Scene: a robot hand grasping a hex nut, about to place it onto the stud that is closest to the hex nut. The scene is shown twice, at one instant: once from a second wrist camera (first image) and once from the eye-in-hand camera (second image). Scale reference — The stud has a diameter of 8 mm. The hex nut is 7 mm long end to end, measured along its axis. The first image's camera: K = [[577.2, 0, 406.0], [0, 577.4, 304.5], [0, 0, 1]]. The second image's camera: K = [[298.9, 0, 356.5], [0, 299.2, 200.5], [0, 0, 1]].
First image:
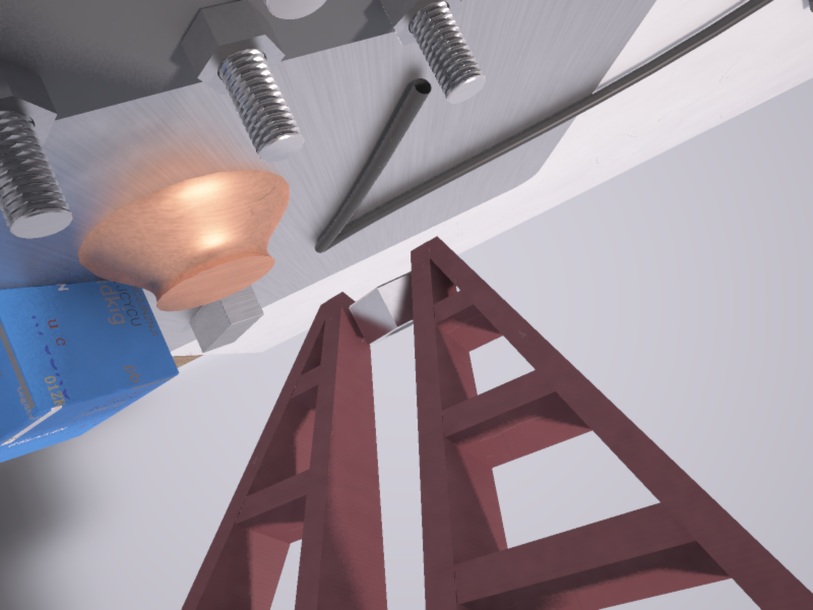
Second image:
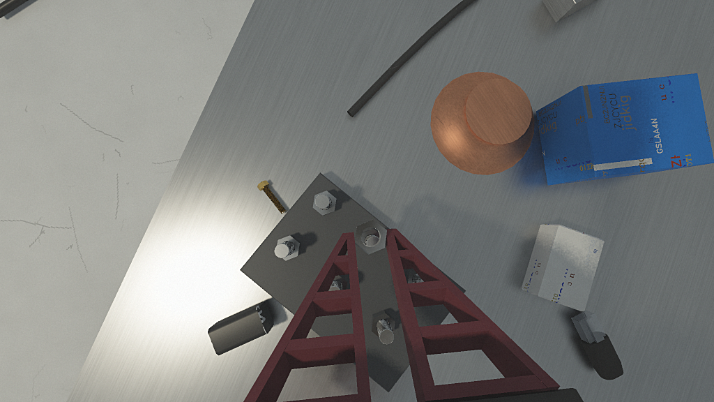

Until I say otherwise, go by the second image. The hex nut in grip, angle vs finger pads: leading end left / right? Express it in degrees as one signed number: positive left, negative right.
-1.2
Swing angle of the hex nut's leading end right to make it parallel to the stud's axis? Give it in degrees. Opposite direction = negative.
-1.3
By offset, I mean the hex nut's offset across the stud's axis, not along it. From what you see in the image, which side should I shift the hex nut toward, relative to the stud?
The right
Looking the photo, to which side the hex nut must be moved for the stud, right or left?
Right
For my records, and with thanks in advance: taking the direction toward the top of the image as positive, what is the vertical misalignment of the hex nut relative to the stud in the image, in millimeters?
+5 mm
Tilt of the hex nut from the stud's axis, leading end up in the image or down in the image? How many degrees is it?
down, 0.7°
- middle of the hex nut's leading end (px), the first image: (388, 287)
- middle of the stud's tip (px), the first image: (282, 149)
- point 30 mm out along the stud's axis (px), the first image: (363, 318)
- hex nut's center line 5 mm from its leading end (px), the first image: (403, 315)
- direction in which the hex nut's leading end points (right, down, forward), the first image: [-0.46, -0.88, 0.09]
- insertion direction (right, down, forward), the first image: [-0.44, -0.89, 0.10]
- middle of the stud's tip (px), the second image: (374, 243)
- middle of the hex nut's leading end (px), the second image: (370, 236)
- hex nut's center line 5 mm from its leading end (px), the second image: (370, 236)
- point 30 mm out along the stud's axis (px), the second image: (379, 249)
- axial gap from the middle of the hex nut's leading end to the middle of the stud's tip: 27 mm
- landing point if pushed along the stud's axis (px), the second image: (366, 233)
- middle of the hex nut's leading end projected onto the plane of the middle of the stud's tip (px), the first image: (318, 142)
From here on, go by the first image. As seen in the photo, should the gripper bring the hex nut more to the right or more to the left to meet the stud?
It should bring it more to the left.
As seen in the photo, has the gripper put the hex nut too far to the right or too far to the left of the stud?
It has put it too far to the right.
